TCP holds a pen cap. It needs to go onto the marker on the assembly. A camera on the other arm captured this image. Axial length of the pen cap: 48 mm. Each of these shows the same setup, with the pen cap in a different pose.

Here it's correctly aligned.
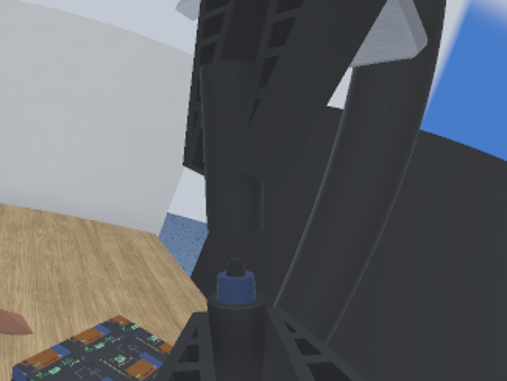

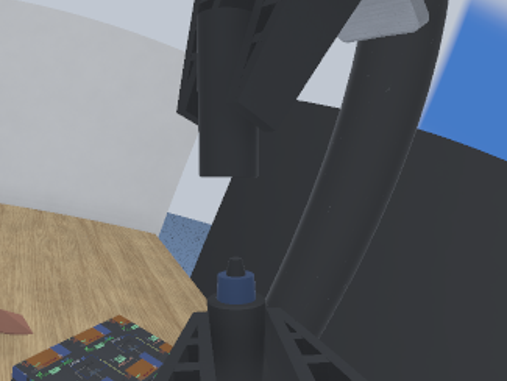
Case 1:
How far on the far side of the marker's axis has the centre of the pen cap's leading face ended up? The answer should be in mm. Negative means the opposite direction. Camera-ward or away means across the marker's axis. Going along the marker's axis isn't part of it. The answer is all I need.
-1.4
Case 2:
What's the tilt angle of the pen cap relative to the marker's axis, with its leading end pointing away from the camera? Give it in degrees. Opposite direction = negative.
1
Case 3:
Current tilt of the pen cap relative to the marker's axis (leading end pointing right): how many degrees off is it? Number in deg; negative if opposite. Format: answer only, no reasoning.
-2

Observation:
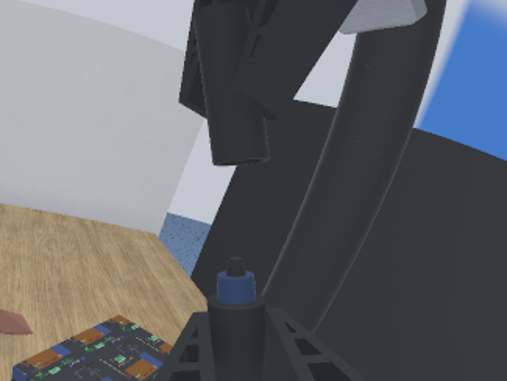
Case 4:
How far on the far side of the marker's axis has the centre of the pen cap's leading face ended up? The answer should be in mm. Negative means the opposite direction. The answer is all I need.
1.5
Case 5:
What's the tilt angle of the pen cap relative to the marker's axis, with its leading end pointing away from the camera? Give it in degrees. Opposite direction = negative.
-5
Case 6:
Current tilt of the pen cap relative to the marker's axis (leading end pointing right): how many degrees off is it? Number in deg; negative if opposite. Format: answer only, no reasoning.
5
